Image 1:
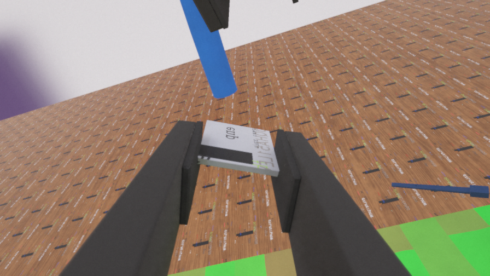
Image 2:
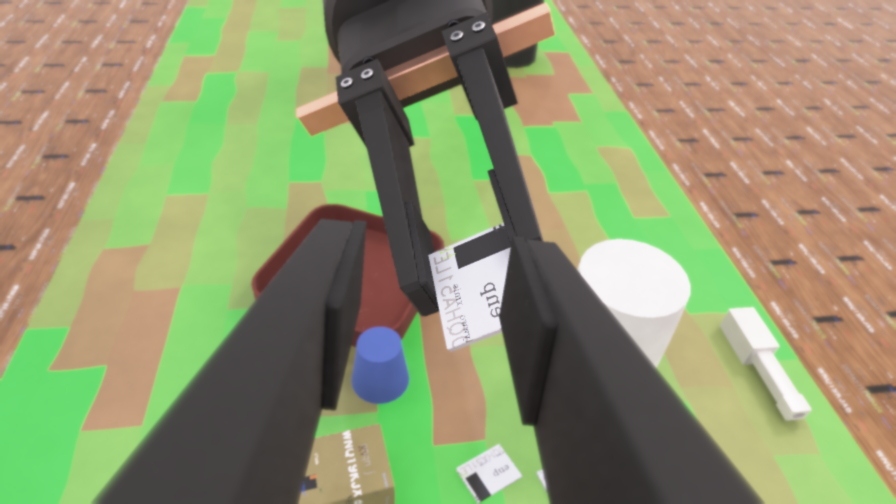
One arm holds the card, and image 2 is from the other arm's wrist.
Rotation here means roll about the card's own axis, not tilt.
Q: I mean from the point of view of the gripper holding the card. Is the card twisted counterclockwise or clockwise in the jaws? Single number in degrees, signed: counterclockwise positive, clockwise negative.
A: -5
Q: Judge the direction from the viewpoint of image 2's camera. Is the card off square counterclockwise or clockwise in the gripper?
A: counterclockwise
